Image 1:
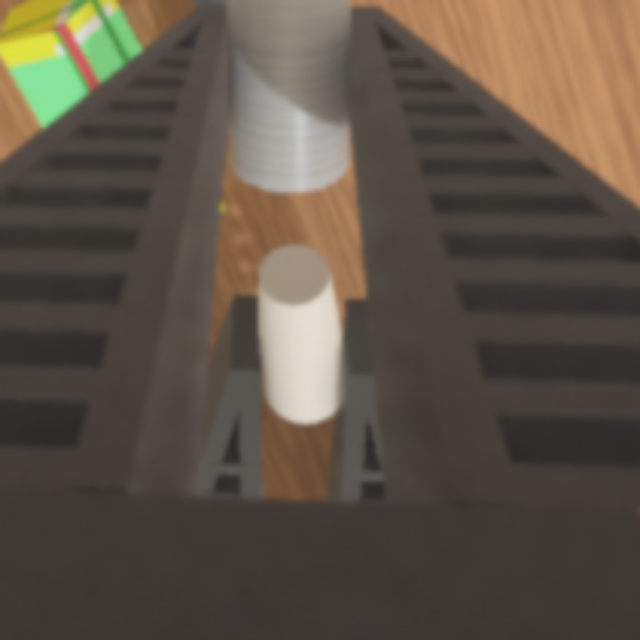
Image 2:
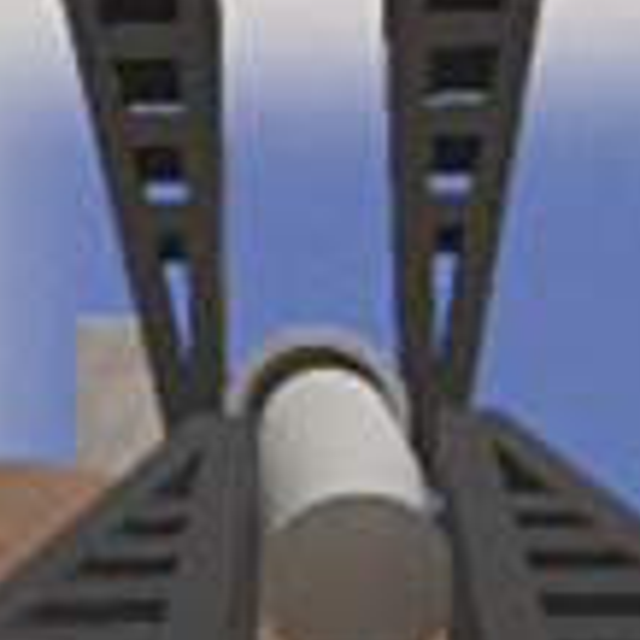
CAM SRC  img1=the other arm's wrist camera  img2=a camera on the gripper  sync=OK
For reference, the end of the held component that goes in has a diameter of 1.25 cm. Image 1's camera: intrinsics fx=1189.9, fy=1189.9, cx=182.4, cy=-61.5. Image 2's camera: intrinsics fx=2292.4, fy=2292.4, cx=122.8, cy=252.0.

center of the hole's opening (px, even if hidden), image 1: (288, 163)
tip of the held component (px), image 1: (294, 274)
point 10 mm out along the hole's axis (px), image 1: (289, 226)
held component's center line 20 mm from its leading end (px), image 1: (301, 349)
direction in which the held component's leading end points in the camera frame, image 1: [-0.12, -0.77, -0.63]
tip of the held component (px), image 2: (324, 431)
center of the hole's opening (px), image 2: (314, 420)
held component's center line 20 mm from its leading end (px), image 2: (346, 527)
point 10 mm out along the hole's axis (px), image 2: (315, 415)
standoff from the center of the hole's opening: 19 mm
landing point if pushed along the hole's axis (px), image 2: (323, 438)
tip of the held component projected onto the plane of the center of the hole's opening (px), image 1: (293, 157)
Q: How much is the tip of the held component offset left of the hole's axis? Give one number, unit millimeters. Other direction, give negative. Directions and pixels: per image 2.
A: -1
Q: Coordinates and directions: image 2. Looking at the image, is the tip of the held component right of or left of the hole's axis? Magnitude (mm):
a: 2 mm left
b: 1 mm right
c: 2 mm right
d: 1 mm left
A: b
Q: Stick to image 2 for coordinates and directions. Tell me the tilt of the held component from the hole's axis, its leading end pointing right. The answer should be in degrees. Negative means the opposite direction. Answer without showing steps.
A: -4
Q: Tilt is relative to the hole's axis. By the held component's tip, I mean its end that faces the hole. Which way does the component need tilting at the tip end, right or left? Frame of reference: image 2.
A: Right
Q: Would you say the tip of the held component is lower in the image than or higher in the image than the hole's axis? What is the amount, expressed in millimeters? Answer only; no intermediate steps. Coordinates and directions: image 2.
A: 2 mm lower
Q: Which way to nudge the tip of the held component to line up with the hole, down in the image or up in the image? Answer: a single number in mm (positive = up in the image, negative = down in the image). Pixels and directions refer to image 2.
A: 2
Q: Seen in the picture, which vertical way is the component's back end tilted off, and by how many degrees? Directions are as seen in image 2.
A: Down, 22°
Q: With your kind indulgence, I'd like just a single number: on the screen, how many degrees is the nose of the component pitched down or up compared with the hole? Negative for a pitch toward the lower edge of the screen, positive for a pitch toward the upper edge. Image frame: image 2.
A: +22°
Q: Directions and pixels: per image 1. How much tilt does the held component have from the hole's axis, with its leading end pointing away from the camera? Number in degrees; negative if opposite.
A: -22
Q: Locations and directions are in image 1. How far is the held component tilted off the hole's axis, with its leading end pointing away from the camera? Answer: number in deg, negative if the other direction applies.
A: -22
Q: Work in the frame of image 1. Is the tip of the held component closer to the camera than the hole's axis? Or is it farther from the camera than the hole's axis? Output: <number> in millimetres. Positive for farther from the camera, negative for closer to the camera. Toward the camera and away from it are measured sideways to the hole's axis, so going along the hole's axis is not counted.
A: 2
